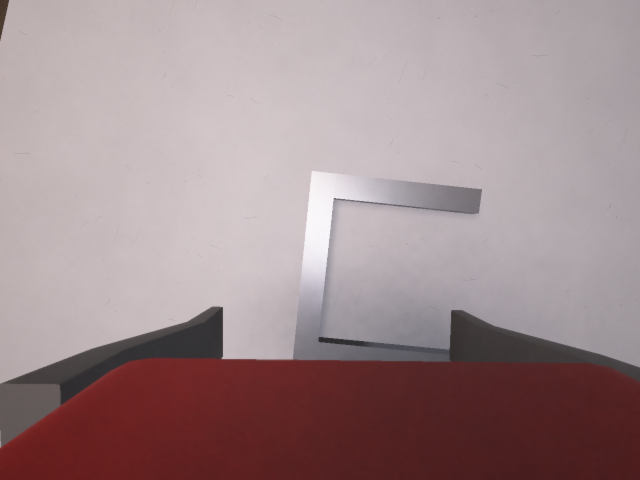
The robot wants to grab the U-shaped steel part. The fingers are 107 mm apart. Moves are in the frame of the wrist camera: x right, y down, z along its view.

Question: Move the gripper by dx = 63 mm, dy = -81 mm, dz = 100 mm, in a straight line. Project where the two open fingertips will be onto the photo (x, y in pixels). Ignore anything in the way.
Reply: (341, 194) and (467, 196)

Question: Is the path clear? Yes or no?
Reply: No

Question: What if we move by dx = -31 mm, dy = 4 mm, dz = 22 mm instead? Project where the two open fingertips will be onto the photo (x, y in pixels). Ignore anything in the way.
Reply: (181, 325) and (374, 327)

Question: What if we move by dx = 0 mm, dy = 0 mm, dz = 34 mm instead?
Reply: (244, 312) and (422, 314)

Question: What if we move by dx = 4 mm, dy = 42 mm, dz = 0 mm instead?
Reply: (230, 421) and (458, 423)

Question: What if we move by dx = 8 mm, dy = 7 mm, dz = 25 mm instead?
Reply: (253, 328) and (443, 331)
